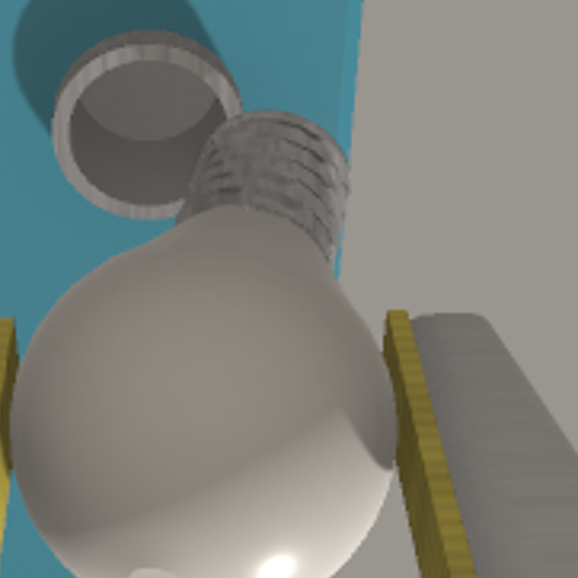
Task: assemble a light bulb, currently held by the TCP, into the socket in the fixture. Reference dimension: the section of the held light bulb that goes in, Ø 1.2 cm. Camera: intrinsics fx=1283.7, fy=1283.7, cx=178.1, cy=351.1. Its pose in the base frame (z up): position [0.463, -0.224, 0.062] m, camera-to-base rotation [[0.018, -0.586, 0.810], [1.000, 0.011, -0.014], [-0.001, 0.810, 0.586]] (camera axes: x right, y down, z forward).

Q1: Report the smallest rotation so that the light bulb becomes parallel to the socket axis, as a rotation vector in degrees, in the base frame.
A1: [0, -10, -15]
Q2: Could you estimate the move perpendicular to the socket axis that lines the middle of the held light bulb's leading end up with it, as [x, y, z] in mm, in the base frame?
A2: [-0.4, -9.7, 0.0]
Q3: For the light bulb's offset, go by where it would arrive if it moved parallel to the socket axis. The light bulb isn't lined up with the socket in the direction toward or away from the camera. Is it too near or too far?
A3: Too far
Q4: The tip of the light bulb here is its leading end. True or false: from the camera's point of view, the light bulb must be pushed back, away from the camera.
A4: False
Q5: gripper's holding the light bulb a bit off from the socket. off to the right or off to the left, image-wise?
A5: to the right
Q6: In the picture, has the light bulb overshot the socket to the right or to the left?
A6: It has overshot to the right.
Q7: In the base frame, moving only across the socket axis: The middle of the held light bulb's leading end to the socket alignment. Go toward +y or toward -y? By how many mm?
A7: -y, 9.7 mm
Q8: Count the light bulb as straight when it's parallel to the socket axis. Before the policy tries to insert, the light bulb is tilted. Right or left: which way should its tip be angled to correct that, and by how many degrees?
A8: Left, 16 degrees
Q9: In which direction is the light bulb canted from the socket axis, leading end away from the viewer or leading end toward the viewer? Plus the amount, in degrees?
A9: Toward, 9°
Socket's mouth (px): (148, 135)
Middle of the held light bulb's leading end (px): (275, 169)
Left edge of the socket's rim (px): (69, 144)
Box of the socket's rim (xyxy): [68, 60, 228, 205]
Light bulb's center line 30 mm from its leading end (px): (190, 470)
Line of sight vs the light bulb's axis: 39°
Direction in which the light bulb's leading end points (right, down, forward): [0.22, -0.71, 0.67]
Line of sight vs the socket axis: 26°
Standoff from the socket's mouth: 6.1 mm
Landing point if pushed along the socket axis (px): (269, 134)
